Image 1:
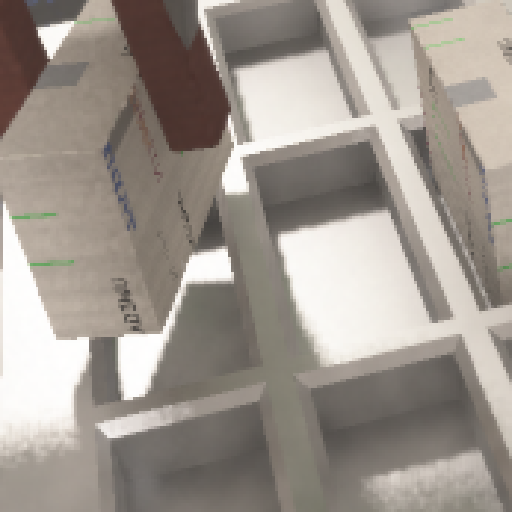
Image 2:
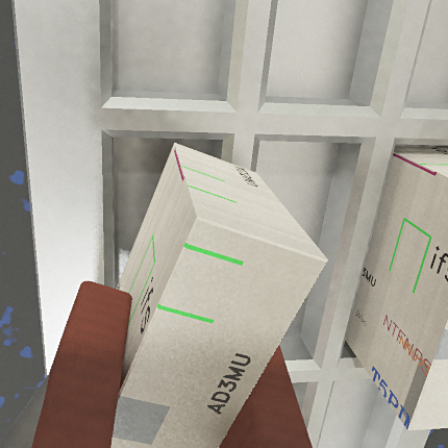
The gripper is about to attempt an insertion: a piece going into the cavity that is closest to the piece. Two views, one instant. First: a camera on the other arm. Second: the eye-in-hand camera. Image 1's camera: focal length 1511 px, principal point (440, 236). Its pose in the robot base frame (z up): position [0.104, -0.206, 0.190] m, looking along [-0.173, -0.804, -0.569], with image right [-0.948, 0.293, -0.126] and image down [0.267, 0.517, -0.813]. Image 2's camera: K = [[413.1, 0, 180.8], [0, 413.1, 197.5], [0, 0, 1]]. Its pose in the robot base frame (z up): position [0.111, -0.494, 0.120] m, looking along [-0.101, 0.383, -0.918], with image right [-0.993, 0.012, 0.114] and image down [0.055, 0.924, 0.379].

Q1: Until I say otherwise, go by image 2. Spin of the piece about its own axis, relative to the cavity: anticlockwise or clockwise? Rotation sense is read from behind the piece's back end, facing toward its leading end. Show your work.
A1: Across its leading end, its midline runs from (126, 262) to (202, 285)
Matched to the cavity, that would run from (124, 274) to (205, 274)
So it's rolled about 19° clockwise
=> Clockwise
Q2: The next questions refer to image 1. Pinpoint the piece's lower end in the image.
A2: (152, 236)
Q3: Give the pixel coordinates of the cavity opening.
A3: (162, 271)
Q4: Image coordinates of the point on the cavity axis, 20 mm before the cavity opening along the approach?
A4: (136, 179)
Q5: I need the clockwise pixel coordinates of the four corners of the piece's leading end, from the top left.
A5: (144, 154), (234, 147), (162, 335), (56, 341)
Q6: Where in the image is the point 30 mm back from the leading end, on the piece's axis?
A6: (107, 94)
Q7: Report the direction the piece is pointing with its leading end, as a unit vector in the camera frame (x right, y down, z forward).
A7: [0.15, 0.81, 0.56]
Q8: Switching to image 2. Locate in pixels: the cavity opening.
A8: (163, 270)
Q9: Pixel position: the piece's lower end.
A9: (165, 274)
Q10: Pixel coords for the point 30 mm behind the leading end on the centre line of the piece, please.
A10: (175, 375)
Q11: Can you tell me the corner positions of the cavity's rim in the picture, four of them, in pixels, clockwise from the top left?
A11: (111, 139), (224, 142), (202, 369), (113, 373)
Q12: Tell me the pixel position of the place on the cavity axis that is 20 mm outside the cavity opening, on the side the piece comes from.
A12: (170, 324)
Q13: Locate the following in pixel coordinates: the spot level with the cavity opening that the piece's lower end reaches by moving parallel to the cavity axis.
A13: (163, 260)
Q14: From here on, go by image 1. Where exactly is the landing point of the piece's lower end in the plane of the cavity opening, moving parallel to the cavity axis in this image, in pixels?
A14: (160, 263)
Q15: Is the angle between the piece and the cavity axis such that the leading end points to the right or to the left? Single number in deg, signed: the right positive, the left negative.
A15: +1
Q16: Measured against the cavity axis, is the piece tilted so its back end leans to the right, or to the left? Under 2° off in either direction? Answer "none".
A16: none
